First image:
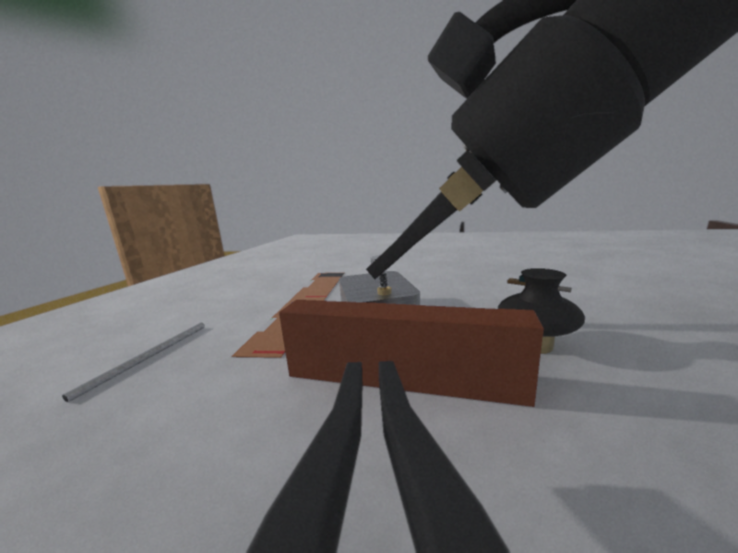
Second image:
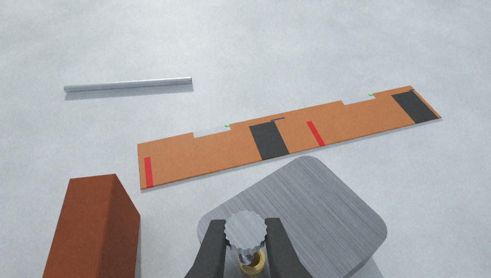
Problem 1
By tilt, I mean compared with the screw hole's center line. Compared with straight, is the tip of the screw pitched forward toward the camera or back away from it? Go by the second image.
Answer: The tip is pitched forward toward the camera.
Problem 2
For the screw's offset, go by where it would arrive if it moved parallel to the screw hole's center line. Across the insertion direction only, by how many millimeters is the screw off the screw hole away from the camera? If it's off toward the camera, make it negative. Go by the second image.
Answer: -0.6 mm
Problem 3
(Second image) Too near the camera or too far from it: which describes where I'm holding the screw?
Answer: Too near the camera.
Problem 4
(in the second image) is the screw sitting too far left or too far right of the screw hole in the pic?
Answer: too far left
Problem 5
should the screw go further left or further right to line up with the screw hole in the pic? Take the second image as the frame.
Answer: further right
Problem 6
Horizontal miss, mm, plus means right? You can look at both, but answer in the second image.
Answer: -2.3 mm
